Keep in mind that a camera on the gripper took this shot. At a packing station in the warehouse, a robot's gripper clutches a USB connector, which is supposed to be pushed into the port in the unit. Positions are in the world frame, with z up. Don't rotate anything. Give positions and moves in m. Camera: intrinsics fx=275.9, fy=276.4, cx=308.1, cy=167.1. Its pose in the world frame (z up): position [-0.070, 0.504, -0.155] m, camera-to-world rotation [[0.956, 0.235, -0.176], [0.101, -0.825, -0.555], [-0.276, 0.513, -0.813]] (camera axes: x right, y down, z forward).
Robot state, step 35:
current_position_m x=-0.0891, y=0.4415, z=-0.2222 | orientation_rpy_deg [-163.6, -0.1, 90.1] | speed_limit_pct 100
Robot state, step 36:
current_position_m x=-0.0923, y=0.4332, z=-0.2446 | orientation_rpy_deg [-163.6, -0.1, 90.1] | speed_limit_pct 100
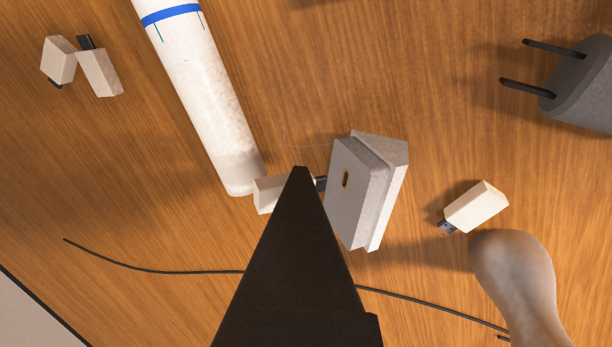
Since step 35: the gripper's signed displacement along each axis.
x=-0.0032, y=-0.0083, z=-0.0224

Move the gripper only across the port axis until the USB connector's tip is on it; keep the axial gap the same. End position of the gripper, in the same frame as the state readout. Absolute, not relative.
x=-0.0922, y=0.4331, z=-0.2445
